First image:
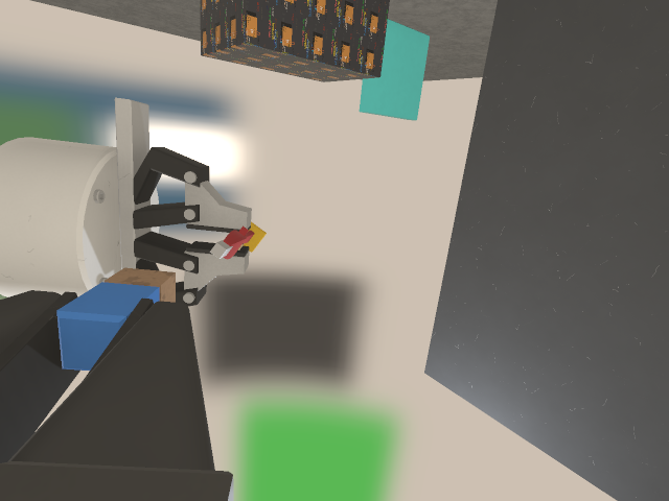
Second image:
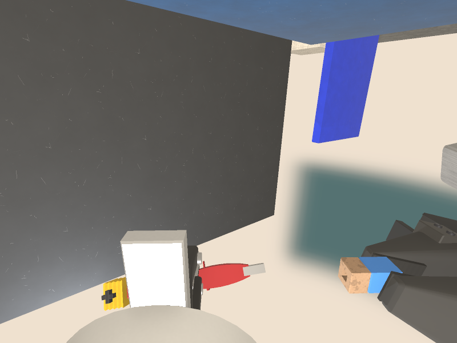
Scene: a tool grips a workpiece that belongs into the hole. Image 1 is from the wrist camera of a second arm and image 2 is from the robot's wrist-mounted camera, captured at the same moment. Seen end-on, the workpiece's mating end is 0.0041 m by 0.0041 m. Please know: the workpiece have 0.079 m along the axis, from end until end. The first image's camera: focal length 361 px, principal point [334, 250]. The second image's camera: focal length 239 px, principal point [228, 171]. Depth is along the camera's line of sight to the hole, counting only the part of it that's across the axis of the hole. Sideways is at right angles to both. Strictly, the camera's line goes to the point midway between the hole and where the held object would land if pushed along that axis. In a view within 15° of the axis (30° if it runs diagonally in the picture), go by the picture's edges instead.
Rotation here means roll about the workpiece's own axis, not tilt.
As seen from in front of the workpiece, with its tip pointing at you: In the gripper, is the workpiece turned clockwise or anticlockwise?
Clockwise

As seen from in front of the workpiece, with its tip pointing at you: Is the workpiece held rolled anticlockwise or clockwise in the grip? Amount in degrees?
31.4° clockwise
